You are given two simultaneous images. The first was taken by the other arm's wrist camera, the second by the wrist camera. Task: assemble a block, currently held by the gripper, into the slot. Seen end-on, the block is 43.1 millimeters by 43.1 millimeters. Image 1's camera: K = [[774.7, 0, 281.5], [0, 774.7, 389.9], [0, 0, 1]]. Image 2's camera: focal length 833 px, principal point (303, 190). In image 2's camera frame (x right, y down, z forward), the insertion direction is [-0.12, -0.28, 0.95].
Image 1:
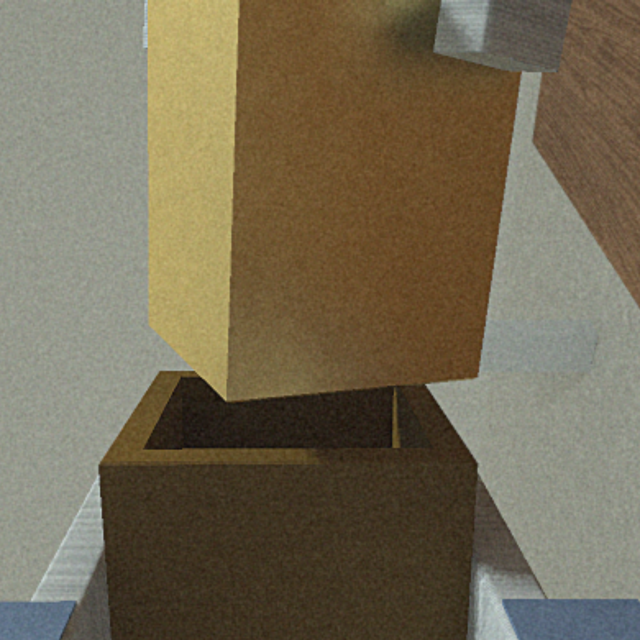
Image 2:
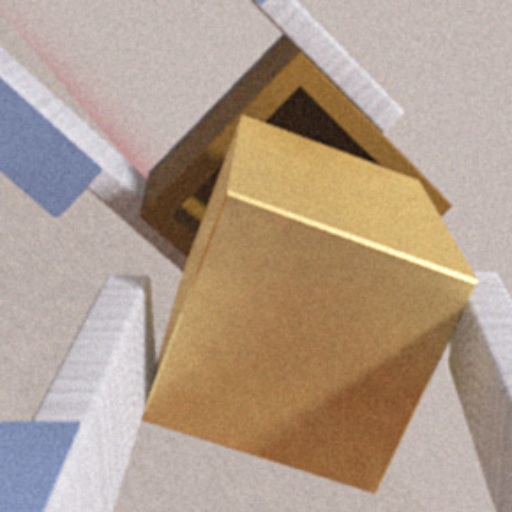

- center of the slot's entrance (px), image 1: (287, 406)
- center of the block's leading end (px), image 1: (300, 351)
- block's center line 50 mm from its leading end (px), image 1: (320, 39)
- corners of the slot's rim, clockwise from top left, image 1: (180, 376), (394, 375), (433, 447), (142, 449)
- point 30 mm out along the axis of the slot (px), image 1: (286, 235)
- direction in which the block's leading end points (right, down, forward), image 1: [-0.05, 0.94, 0.33]
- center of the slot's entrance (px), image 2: (299, 211)
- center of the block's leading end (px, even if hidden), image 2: (297, 231)
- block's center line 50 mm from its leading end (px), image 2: (304, 326)
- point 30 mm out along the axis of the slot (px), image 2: (315, 255)
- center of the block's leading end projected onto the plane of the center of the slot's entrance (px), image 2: (292, 218)
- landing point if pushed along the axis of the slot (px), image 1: (300, 406)

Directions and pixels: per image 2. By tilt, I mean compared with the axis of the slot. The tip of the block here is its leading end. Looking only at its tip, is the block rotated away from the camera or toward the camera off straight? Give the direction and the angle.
Away from the camera, 1.6°

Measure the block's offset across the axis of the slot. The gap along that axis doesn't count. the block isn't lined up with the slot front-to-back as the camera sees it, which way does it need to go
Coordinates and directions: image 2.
forward, toward the camera

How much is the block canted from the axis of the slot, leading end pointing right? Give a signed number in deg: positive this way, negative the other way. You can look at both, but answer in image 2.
+4.7

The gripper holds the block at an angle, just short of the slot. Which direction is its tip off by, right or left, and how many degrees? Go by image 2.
Right, 4.7 degrees

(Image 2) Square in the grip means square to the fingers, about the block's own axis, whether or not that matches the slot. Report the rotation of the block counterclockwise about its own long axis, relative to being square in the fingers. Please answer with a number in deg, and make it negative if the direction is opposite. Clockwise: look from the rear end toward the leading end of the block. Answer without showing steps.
-21.6

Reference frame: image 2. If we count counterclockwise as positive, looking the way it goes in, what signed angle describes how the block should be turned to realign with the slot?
-23.9°

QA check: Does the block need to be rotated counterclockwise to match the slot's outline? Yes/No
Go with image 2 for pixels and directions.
No

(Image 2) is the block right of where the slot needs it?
no

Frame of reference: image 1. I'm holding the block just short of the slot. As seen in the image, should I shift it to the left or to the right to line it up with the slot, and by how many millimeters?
To the left, 2.4 mm

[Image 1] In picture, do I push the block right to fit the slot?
No

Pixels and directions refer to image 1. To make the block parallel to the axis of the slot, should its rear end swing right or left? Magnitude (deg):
left, 3.5 degrees

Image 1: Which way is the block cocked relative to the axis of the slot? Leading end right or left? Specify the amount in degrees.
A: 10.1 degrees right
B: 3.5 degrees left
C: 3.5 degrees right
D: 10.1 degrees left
B
